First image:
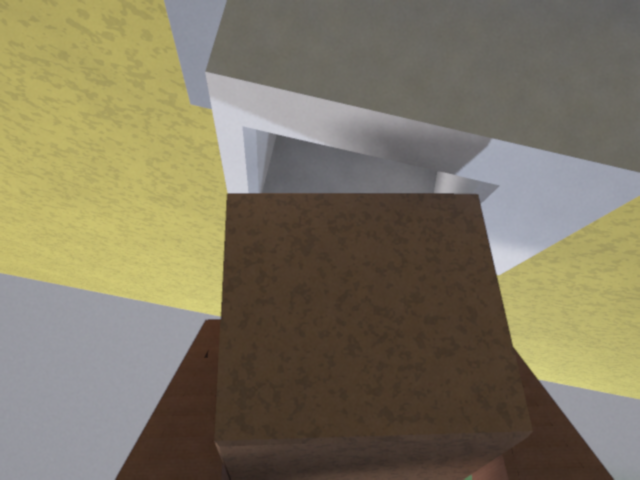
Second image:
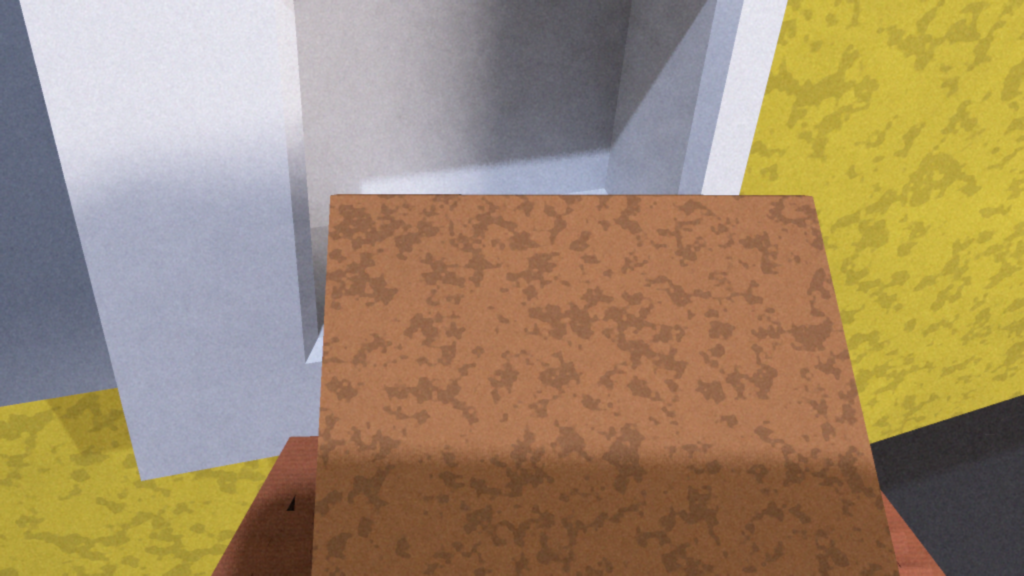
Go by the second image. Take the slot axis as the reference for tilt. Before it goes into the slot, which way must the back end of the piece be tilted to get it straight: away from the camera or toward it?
The back end must be tilted 10° toward the camera.
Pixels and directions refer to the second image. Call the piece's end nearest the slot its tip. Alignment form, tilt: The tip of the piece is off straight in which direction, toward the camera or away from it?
The tip is off straight by 10° toward the camera.
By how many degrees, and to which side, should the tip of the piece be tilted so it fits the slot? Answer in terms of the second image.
18° to the left
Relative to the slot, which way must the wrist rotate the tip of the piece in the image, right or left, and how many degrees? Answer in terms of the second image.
Left, 18 degrees
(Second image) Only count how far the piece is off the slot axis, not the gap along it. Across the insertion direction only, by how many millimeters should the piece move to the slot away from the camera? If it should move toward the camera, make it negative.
-7 mm
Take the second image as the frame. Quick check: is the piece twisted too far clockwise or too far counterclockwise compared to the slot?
counterclockwise
